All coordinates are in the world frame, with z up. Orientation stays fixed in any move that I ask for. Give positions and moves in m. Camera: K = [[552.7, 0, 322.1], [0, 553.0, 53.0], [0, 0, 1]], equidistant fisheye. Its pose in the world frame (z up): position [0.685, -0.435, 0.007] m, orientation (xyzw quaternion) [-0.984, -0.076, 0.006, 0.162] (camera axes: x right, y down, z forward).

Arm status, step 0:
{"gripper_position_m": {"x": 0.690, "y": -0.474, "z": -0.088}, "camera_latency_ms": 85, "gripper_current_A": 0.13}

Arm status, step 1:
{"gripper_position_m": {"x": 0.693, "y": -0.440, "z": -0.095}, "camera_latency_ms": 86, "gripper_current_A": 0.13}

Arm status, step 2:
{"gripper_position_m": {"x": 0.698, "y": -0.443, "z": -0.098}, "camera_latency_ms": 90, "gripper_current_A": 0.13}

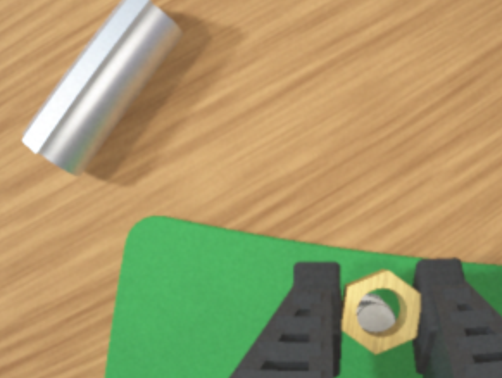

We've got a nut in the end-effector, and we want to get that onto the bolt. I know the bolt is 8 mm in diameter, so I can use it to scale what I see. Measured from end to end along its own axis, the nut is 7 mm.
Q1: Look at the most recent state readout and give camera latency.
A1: 90 ms
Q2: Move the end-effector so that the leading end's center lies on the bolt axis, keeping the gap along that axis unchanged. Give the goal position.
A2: {"x": 0.698, "y": -0.446, "z": -0.098}
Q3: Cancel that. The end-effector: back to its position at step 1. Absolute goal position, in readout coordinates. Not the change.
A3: {"x": 0.693, "y": -0.440, "z": -0.095}
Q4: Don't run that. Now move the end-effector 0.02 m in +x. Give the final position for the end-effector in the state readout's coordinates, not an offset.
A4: {"x": 0.718, "y": -0.443, "z": -0.098}
